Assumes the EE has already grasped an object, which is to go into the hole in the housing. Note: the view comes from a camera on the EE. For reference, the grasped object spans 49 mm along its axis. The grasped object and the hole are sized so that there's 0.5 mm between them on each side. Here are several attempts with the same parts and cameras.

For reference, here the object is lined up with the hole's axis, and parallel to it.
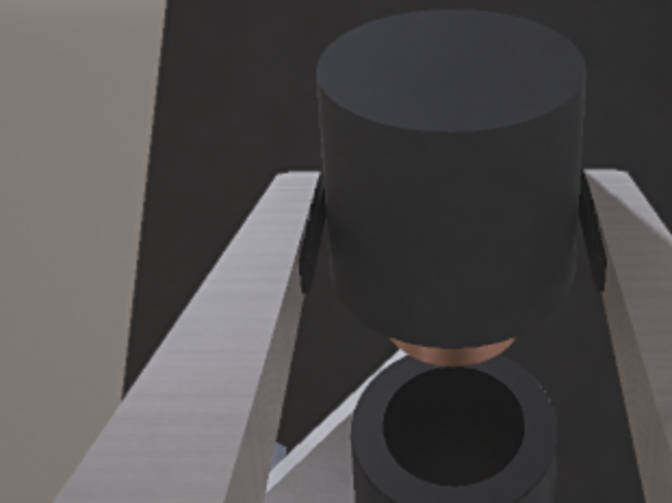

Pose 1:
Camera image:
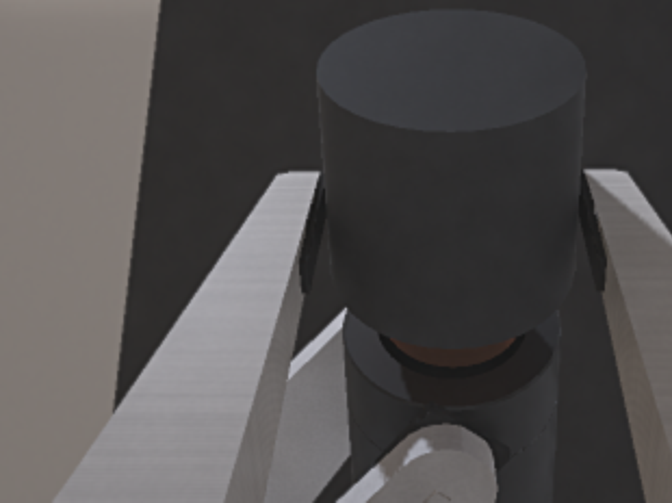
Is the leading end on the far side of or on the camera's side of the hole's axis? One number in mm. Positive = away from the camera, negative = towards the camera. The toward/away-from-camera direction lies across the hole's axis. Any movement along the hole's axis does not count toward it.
-0.4
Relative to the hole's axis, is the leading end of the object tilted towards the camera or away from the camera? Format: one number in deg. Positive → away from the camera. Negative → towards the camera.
0

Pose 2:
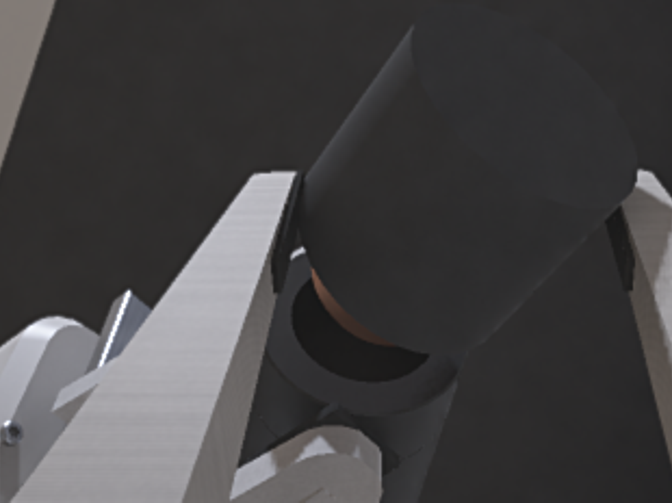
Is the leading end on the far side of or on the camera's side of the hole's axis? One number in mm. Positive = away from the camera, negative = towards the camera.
2.1
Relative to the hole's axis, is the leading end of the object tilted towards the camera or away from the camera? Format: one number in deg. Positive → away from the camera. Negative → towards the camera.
3

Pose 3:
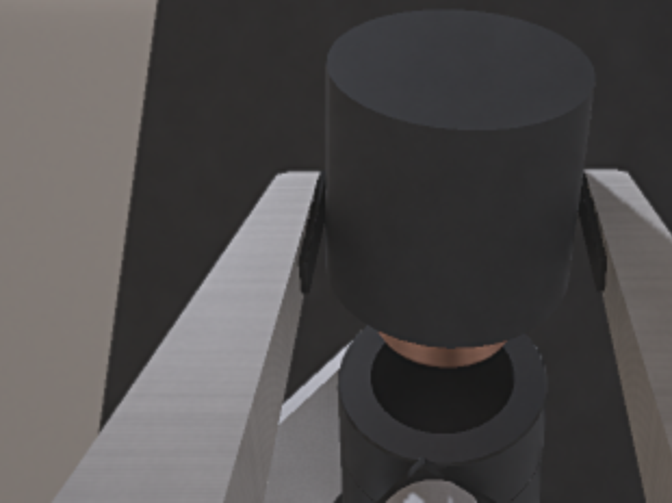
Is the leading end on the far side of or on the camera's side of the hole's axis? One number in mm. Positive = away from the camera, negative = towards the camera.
-2.0
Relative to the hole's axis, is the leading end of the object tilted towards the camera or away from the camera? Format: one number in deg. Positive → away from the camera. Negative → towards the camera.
0

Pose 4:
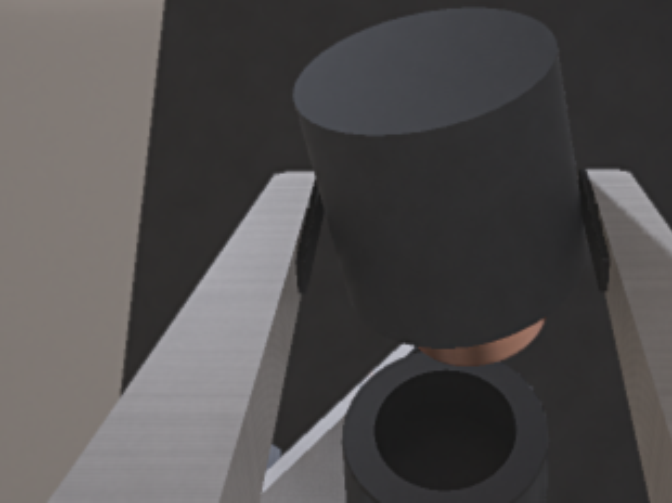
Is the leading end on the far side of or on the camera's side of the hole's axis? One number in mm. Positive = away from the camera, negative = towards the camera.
0.2
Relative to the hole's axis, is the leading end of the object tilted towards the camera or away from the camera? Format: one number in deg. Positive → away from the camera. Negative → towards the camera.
-1

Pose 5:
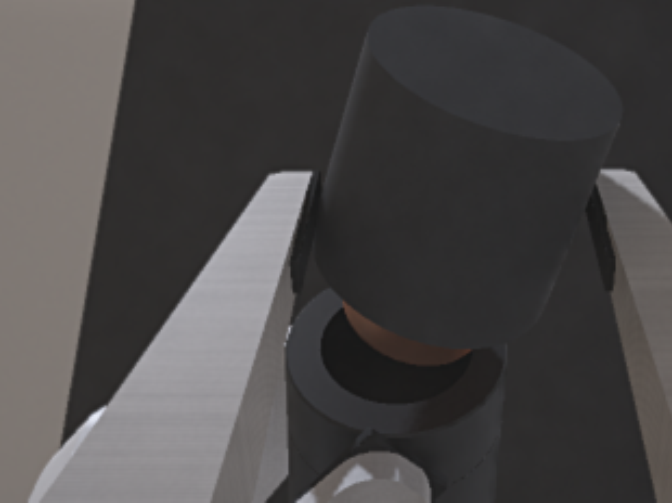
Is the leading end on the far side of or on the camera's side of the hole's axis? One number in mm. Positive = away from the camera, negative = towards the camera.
2.1
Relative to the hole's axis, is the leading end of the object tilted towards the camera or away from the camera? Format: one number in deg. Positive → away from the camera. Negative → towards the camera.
-1

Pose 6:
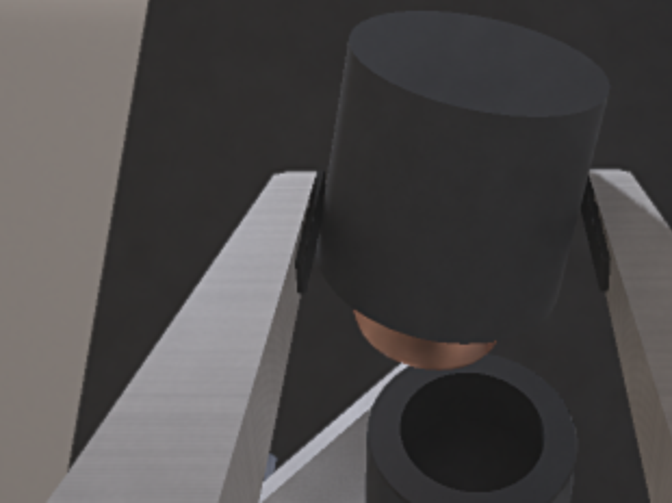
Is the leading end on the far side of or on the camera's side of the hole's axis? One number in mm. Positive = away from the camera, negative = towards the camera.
-0.9
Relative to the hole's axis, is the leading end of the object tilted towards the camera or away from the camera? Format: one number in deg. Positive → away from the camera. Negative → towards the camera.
-4

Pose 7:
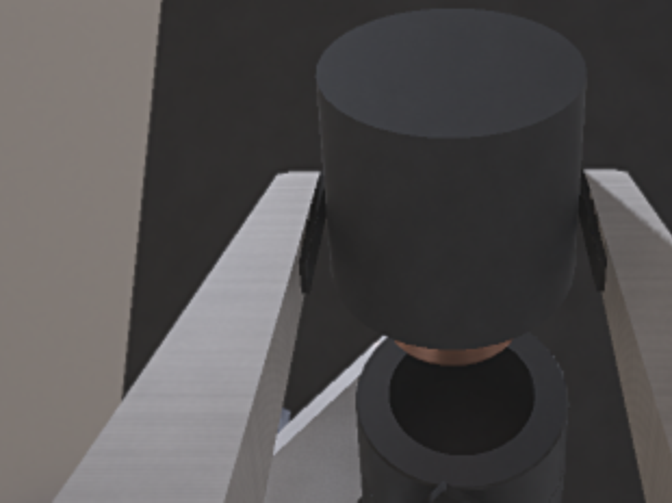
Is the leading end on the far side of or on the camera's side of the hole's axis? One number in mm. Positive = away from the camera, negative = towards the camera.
2.4
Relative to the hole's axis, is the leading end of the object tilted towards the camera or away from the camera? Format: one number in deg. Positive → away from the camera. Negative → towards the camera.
-1
